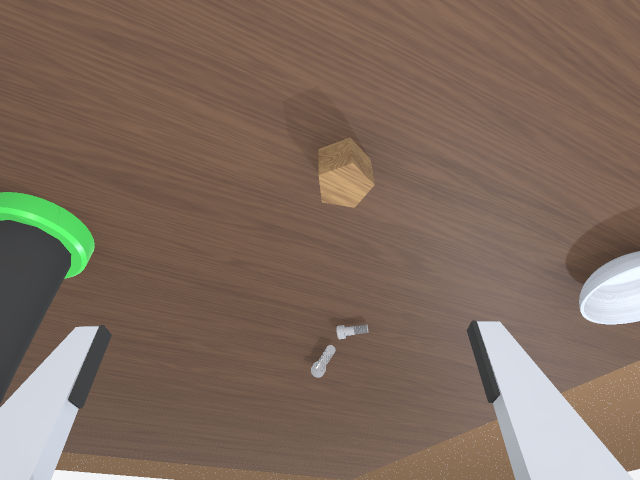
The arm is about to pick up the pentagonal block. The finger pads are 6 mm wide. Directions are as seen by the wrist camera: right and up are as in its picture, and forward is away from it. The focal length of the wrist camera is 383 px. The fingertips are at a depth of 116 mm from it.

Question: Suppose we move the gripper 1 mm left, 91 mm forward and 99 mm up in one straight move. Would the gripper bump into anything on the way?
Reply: No.

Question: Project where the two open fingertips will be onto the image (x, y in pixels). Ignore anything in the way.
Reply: (199, 107) and (400, 104)

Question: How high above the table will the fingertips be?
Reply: 38 mm

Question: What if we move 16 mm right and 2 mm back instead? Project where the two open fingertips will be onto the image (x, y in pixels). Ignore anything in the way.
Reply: (159, 330) and (524, 326)

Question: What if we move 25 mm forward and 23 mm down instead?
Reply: (146, 374) and (442, 371)

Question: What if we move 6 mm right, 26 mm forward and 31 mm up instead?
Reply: (164, 229) and (458, 225)
